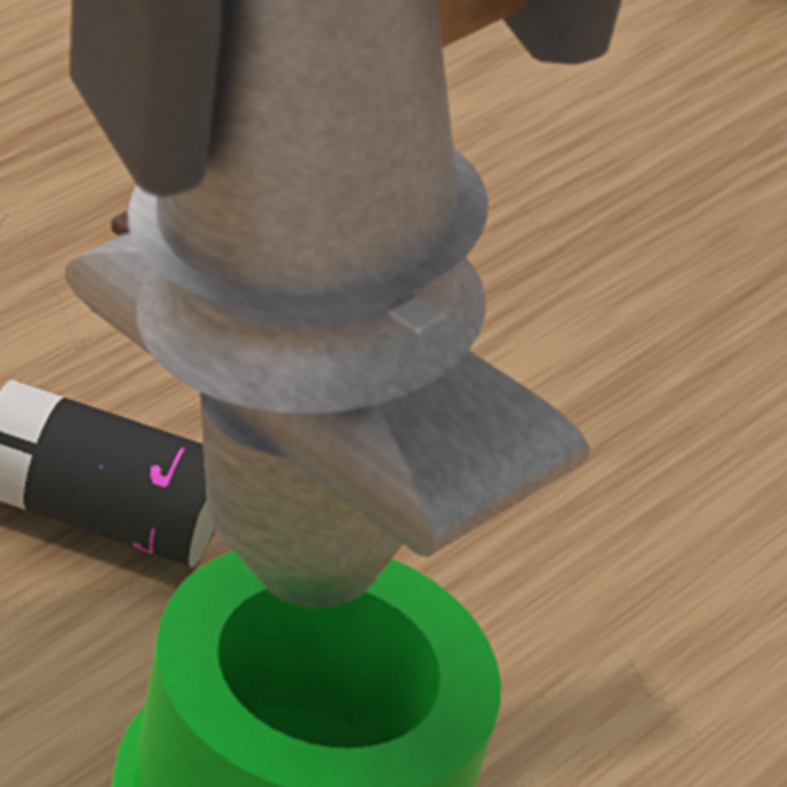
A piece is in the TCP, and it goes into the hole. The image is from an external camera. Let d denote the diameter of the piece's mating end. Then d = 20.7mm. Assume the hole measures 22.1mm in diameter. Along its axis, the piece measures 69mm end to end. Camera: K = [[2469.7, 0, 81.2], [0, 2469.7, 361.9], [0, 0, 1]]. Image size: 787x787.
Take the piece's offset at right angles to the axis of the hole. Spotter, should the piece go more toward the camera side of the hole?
Yes

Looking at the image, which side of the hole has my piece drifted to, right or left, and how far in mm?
Left, 3.2 mm

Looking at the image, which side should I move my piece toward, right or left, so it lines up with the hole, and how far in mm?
Right, 3.2 mm

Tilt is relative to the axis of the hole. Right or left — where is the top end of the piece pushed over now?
It is pushed over to the left.

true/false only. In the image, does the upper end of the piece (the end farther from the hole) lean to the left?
true

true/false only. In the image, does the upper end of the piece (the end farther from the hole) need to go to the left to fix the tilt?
false
